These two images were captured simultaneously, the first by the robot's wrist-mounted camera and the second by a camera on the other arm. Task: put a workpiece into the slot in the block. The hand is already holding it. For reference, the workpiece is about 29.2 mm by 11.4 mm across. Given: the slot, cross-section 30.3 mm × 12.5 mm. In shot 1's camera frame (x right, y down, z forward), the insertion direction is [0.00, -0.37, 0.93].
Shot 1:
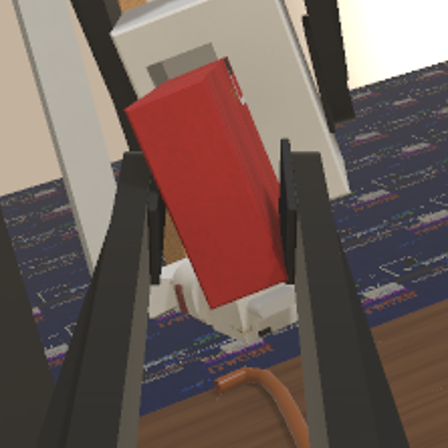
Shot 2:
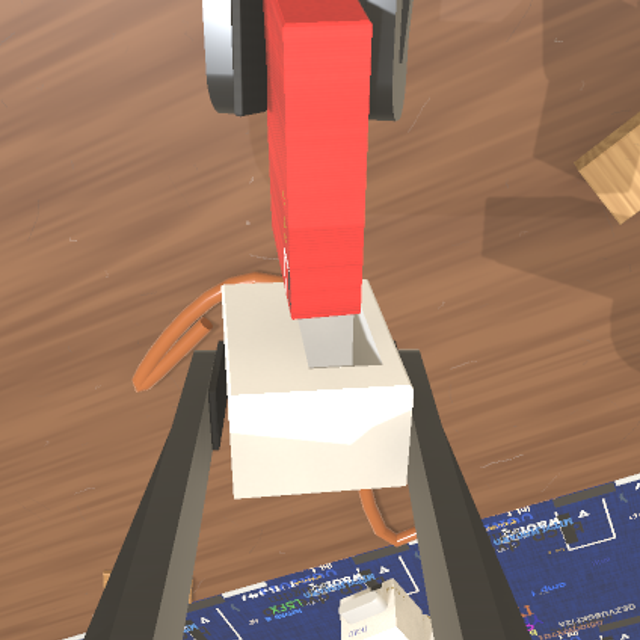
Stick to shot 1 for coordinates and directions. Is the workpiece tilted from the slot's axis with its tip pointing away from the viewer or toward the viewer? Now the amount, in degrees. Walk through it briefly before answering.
If it were straight, the workpiece would be seen about 18° from end-on
It's seen about 9° from end-on
Its tail end leans 18 - 9 = 9° toward the viewer, so its tip points away from the viewer
=> Away, 9°

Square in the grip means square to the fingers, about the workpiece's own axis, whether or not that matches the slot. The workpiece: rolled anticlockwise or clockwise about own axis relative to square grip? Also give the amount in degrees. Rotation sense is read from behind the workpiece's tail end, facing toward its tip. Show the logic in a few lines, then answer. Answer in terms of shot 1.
Across its tip, its midline runs from (196, 68) to (261, 225)
Square in the fingers, that would run from (229, 62) to (229, 231)
So it's rolled about 22° anticlockwise
=> Anticlockwise, 22°

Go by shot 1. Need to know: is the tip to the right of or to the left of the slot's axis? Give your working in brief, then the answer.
Tip at (229, 148), slot at (210, 131)
Gap along the axis ≈ 10.8 mm
Pushed straight in, it lands at (230, 129)
Its miss has a component of 20.3 px to the right
Scale that way ≈ 5.54 px/mm
Offset = 20.3 / 5.54 = 3.7 mm
=> Right

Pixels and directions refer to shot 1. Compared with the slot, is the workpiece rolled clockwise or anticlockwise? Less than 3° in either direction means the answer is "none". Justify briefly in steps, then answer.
Across its tip, its midline runs from (196, 68) to (261, 225)
Matched to the slot, that would run from (198, 67) to (259, 226)
So it's rolled about 2° anticlockwise
=> none

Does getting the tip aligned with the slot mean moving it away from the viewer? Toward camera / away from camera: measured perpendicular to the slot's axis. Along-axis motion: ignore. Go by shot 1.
Yes

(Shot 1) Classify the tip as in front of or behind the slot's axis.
In front

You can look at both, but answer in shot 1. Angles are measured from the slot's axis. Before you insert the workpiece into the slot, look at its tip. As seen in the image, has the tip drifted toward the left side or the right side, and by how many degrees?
The right side, 3 degrees

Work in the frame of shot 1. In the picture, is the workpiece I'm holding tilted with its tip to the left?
No
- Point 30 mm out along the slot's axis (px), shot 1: (201, 188)
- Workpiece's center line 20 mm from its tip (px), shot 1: (221, 166)
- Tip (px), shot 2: (313, 268)
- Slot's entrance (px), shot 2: (333, 325)
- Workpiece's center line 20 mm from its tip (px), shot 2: (312, 162)
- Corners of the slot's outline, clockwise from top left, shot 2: (291, 291), (354, 289), (382, 364), (308, 368)
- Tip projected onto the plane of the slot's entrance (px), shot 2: (313, 324)

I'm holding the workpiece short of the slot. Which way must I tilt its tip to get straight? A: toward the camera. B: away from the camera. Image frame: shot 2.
A

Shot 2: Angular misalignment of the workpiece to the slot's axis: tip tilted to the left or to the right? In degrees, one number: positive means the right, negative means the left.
0
